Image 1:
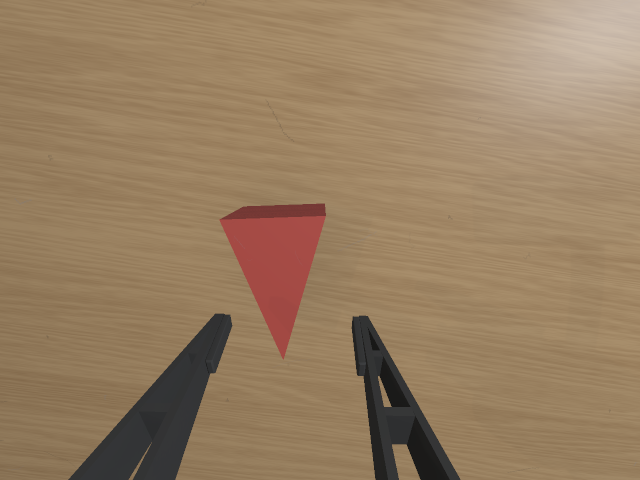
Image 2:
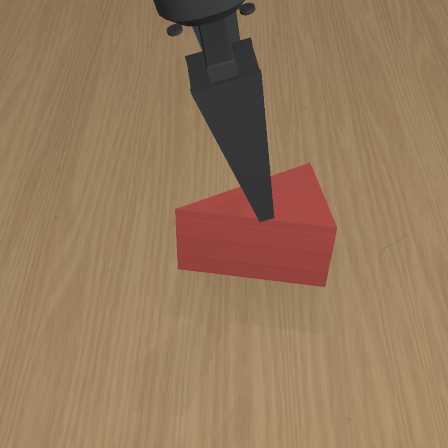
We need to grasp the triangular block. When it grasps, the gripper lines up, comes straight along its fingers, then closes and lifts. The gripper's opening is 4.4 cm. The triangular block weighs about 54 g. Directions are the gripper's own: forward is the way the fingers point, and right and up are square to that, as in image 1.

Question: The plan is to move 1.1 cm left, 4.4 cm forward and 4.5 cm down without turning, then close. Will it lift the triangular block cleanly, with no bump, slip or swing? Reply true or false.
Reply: true

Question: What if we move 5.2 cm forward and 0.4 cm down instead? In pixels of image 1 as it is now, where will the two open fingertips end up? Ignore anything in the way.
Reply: (259, 254) and (343, 256)

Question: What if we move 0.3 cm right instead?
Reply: (238, 319) and (359, 321)
